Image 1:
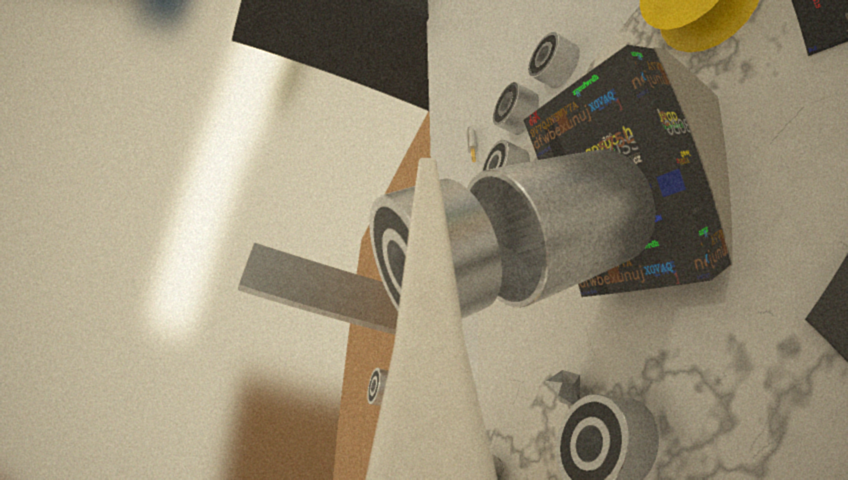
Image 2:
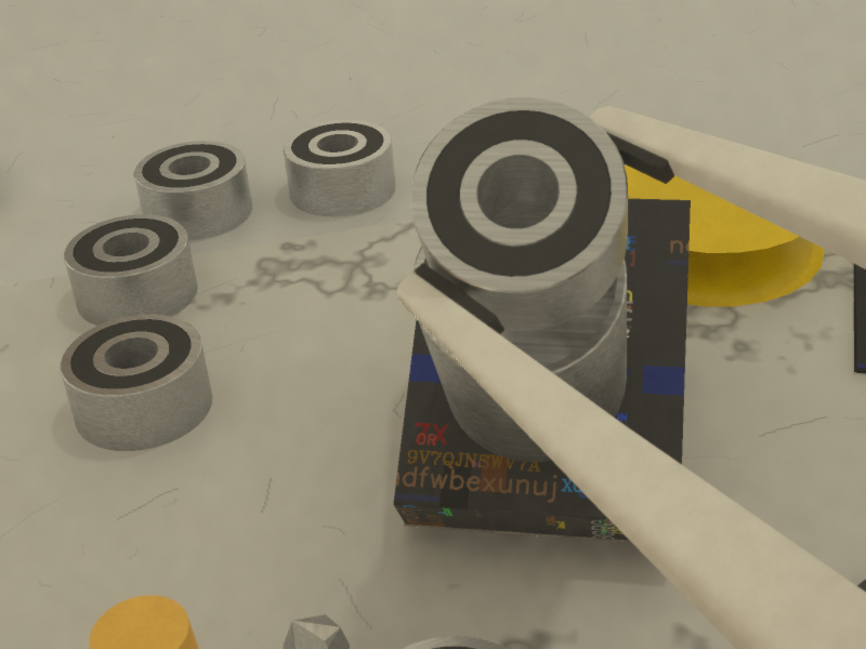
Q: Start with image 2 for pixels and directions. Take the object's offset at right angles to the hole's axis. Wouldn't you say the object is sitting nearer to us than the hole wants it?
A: No

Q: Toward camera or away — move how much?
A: 1.3 mm toward the camera.

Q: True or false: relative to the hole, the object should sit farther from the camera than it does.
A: False

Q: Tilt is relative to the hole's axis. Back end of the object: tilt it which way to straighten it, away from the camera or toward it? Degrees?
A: Away from the camera, 3°

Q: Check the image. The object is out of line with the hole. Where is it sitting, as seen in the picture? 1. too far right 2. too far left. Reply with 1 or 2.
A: 1

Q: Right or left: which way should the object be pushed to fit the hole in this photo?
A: It should be pushed to the left.

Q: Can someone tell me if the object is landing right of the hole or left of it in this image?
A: It's landing right of it.
